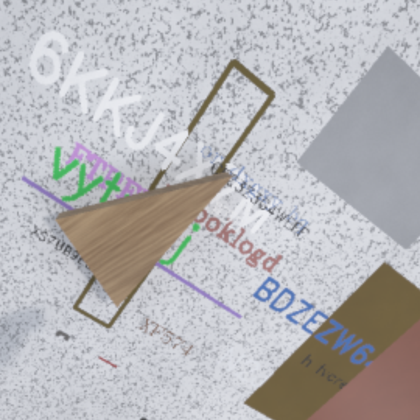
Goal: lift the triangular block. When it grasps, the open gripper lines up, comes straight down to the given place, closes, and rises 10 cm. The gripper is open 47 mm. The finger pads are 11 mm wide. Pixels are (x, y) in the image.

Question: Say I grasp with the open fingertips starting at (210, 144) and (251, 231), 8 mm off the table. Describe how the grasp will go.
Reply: It's held firmly, and lifts cleanly.
